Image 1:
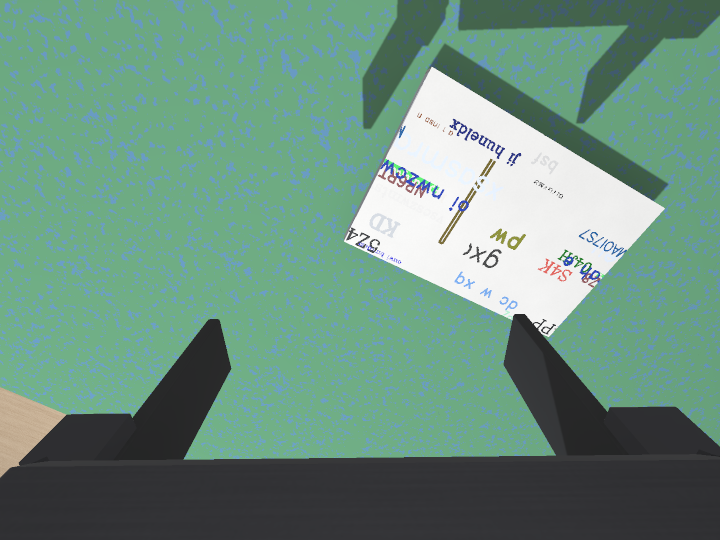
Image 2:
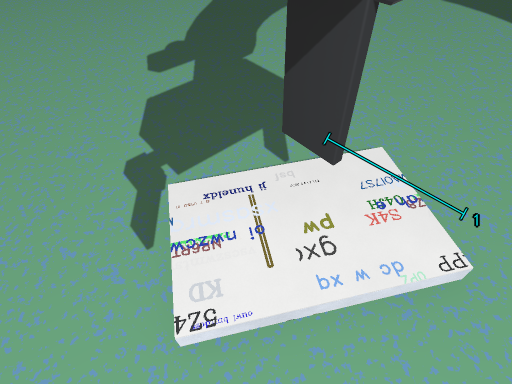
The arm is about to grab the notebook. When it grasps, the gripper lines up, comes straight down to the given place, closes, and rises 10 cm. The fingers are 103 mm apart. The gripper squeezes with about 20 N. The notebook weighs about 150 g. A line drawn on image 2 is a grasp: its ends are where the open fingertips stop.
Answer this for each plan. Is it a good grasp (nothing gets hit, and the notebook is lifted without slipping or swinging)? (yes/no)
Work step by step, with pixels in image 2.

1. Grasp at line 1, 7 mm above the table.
Open fingertips: (327, 138) and (463, 213)
Way in: clear.
The fingers overlap it by 6 mm from their tips.
They meet a corner or a slope.
That's too steep for friction to hold.
Answer: no
